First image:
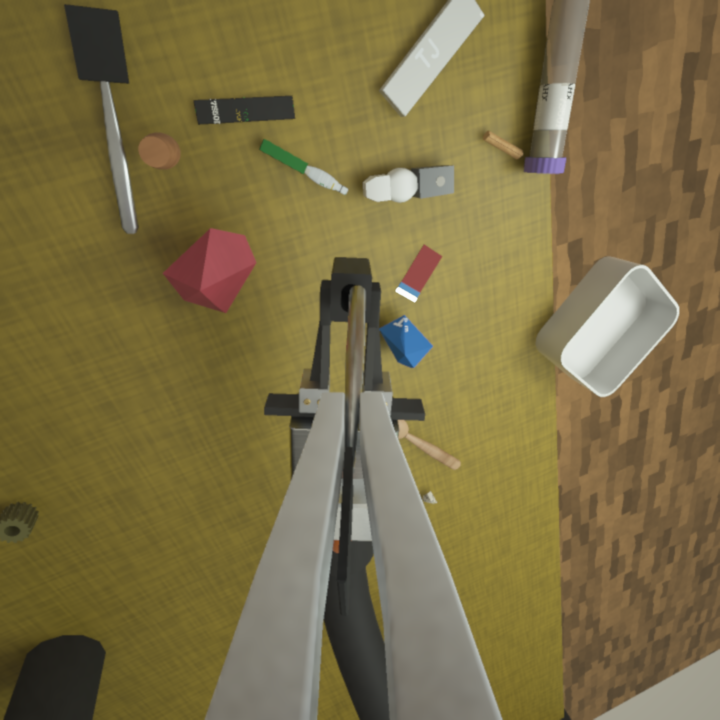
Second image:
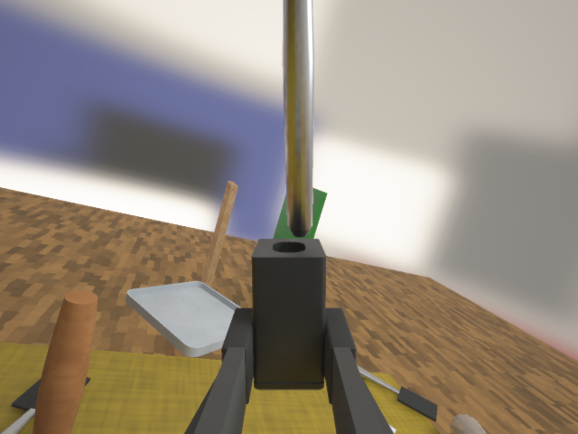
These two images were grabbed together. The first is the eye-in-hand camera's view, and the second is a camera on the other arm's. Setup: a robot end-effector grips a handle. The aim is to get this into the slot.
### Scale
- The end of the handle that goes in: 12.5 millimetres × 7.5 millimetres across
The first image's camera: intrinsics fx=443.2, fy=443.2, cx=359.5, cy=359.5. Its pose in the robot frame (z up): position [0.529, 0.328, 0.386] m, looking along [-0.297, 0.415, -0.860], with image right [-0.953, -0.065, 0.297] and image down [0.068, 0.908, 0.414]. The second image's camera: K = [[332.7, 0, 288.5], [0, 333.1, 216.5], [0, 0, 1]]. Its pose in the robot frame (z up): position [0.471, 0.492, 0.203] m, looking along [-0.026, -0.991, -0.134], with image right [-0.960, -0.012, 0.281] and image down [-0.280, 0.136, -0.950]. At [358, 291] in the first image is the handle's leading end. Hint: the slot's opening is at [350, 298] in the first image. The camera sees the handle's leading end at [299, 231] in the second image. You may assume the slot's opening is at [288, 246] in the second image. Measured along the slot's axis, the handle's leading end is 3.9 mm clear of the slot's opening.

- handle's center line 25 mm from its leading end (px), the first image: [356, 325]
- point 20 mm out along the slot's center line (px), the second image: [288, 180]
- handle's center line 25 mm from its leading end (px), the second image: [298, 155]
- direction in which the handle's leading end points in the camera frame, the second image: [0.02, 0.87, 0.49]
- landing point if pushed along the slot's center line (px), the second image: [299, 243]
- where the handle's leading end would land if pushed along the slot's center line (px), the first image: [357, 289]
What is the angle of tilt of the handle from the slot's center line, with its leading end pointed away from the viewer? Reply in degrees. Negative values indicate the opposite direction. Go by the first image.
-21.4
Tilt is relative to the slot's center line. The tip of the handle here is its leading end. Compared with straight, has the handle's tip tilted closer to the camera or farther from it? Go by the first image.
Closer to the camera.
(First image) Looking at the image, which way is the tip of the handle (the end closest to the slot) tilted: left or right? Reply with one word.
right
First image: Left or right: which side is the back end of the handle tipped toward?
Left
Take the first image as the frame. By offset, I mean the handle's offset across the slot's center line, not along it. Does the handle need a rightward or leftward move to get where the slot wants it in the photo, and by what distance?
Leftward, 4 mm
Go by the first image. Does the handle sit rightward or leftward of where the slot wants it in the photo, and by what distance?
Rightward, 4 mm
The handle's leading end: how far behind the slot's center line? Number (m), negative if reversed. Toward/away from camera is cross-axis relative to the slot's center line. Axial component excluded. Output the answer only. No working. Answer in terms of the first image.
-0.005
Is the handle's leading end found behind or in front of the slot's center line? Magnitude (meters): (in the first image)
0.005 m in front
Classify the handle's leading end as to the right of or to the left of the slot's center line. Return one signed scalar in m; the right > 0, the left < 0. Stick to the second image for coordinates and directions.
0.003
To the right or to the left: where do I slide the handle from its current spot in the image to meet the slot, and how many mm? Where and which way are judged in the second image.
To the left, 3 mm
